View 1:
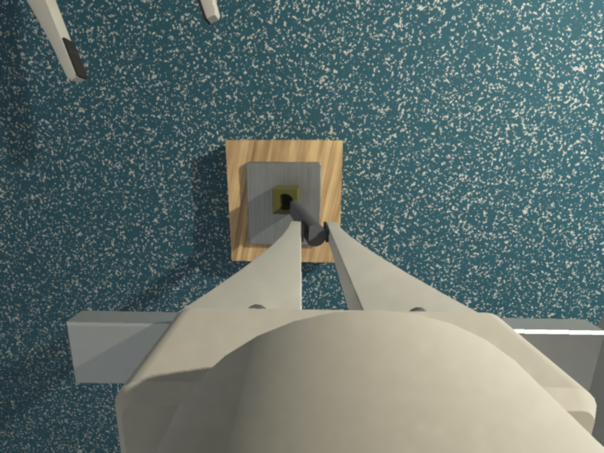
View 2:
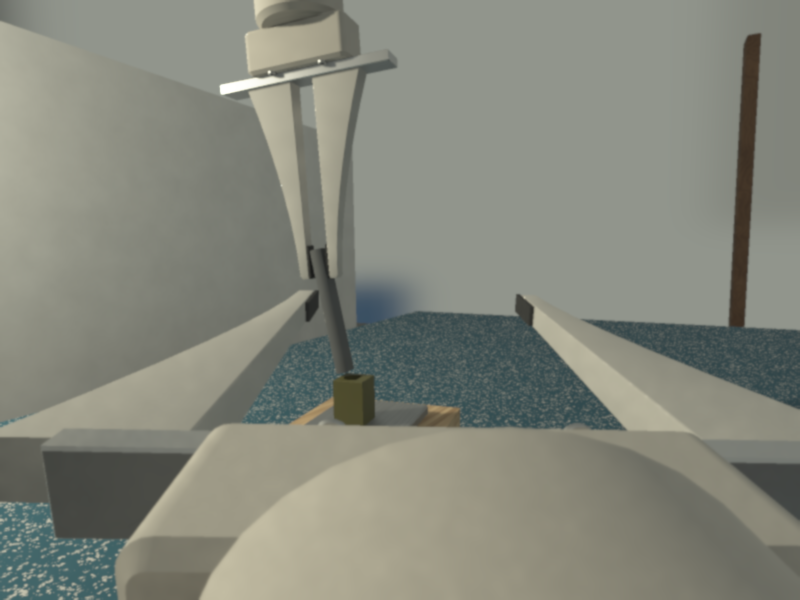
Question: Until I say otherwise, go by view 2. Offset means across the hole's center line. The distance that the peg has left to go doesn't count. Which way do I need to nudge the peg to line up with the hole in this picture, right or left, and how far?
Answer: Right, 5.0 mm

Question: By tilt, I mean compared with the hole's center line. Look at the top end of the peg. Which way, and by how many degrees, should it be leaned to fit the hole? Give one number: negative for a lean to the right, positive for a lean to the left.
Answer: -10.7°

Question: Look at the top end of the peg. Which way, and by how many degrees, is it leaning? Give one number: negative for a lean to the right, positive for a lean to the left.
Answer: +10.7°

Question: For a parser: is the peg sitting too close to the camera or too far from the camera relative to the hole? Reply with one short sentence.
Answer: It is too far from the camera.

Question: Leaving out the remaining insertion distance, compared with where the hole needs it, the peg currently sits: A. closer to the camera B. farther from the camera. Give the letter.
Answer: B

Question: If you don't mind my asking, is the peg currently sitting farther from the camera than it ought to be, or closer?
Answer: farther

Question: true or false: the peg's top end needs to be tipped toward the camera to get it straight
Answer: true

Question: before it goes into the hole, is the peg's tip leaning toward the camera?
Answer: yes

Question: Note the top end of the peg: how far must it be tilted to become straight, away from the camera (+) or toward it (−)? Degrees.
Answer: -5.1°
